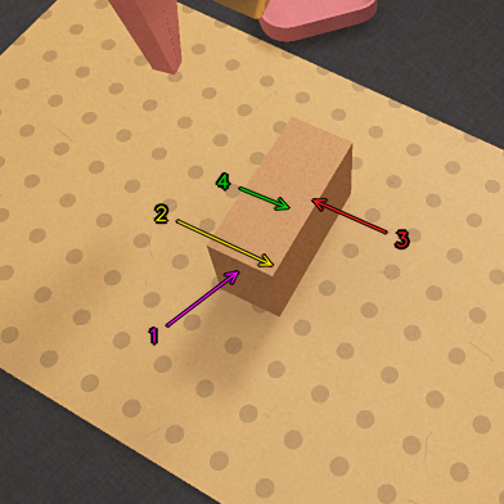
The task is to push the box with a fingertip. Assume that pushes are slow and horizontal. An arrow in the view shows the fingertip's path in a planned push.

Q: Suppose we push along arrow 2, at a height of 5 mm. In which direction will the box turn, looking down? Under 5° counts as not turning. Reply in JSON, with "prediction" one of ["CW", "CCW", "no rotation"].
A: {"prediction": "CCW"}
